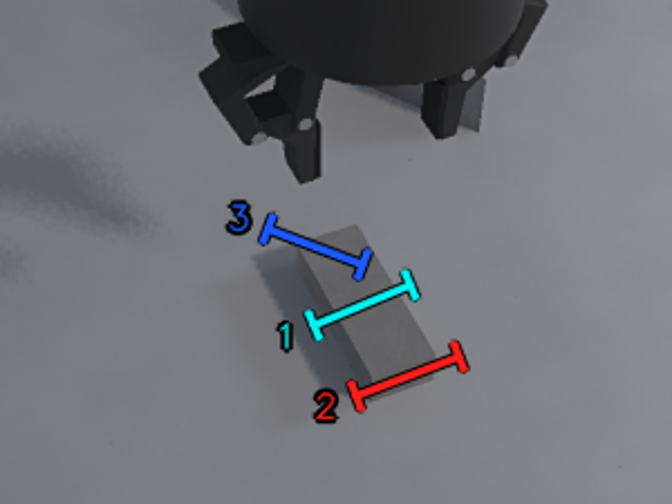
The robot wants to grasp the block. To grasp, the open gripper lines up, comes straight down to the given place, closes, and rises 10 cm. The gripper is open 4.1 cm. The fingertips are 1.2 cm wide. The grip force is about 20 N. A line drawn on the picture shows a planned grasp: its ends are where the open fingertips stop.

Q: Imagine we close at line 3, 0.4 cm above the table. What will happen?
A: A finger hits the block on the way in.
